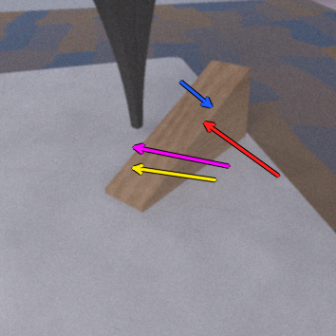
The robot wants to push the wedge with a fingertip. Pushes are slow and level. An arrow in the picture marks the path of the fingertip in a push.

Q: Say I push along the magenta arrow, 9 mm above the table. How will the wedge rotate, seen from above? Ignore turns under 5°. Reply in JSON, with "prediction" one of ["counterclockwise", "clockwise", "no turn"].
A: {"prediction": "clockwise"}
